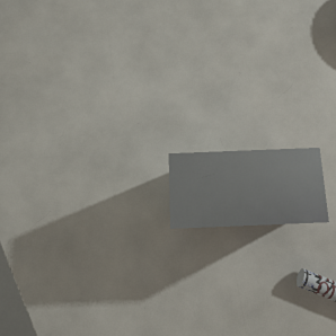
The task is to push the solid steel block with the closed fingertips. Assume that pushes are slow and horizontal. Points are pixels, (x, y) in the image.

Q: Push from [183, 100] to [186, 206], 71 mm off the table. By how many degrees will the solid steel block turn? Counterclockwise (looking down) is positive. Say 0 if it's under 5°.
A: 31

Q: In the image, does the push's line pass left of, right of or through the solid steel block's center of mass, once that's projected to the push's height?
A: Left of it

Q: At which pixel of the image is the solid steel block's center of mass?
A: [238, 191]

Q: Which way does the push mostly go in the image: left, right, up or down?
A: down
